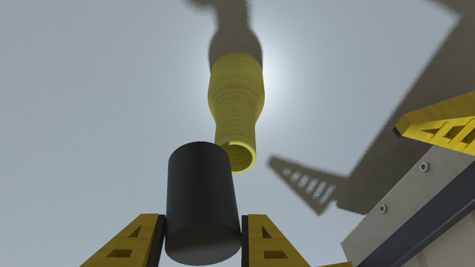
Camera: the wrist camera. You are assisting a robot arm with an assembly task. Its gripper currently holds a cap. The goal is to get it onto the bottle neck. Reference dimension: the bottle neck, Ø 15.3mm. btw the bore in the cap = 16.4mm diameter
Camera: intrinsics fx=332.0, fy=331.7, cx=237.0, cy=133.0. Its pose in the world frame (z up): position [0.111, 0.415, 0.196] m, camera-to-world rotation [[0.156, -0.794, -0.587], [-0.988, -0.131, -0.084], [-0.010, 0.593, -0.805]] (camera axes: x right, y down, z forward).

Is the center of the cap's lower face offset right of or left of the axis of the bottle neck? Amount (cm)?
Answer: left, 1.17 cm

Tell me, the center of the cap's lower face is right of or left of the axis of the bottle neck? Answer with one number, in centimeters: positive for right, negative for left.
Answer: -1.17

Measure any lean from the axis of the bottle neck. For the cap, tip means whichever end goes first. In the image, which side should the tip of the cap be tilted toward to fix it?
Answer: Right

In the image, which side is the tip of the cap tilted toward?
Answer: Left

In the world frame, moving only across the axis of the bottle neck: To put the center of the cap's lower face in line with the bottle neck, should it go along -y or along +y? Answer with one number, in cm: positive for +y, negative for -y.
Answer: -1.18

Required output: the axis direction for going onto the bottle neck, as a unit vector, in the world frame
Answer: [0.00, 0.00, -1.00]

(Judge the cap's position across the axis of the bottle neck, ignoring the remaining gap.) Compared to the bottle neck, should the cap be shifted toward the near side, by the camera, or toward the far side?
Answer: Toward the far side, 3.0 mm.

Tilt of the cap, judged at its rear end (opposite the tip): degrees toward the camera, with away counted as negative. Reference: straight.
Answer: -3°

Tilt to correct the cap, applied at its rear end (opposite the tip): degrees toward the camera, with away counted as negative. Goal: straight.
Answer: 3°
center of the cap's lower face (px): x=199, y=163
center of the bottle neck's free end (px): x=234, y=158
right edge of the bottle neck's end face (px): x=256, y=160
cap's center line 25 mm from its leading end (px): x=203, y=229
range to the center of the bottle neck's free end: 11.7 cm
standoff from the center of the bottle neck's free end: 0.76 cm
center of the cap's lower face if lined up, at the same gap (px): x=234, y=173
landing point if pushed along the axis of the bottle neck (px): x=201, y=149
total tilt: 9°
